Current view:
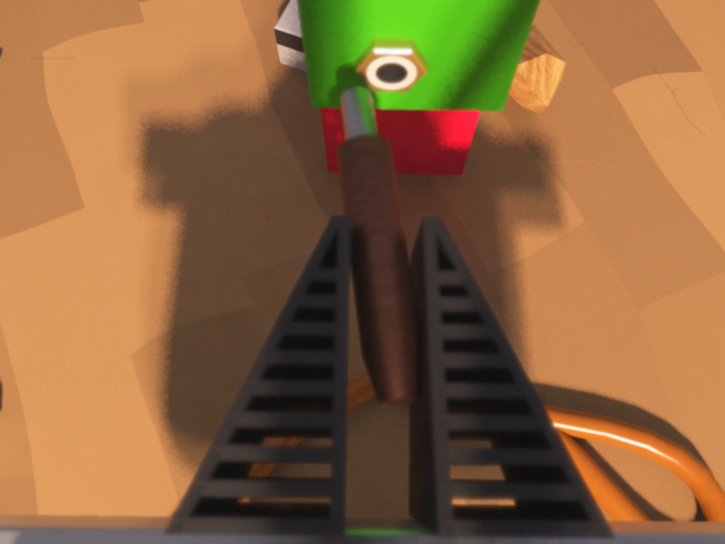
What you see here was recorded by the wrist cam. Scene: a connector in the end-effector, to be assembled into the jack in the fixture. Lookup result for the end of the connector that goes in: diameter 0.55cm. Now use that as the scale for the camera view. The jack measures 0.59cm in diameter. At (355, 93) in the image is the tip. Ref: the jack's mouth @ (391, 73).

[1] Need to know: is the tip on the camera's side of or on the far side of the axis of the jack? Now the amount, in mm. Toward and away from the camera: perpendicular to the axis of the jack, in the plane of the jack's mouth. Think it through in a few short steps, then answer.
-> Tip at (355, 93), jack at (391, 73)
Gap along the axis ≈ 6.5 mm
Pushed straight in, it lands at (356, 62)
Its miss has a component of 10.0 px towards the camera
Scale that way ≈ 3.8 px/mm
Offset = 10.0 / 3.8 = 2.6 mm
=> Camera's side, 2.6 mm
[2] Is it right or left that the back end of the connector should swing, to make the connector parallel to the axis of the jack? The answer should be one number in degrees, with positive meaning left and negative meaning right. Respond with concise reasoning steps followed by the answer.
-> Tip at (355, 93)
50 mm back along its center line: (397, 386)
If it were straight, that would be at (344, 387)
The difference has a component of 53.1 px right
At about 7.04 px/mm, that's 53.1 / 7.04 = 7.5 mm
Its back end leans asin(7.5 / 50) = 9° that way, so its tip points left
=> 9
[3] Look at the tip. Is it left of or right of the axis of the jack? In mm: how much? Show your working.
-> Tip at (355, 93), jack at (391, 73)
Gap along the axis ≈ 6.5 mm
Pushed straight in, it lands at (356, 62)
Its miss has a component of 35.1 px left
Scale that way ≈ 5.68 px/mm
Offset = 35.1 / 5.68 = 6.2 mm
=> Left, 6.2 mm
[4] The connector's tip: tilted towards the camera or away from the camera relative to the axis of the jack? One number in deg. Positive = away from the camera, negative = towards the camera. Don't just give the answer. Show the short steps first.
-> If it were straight, the connector would be seen about 53° from end-on
It's seen about 54° from end-on
Its back end leans 54 - 53 = 1° away from the camera, so its tip points towards the camera
=> -1
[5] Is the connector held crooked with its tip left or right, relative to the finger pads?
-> Left
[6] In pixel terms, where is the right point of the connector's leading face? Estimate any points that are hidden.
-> (366, 92)
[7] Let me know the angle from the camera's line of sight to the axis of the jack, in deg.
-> 51 degrees
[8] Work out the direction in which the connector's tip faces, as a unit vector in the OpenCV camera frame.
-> [-0.12, -0.93, 0.34]
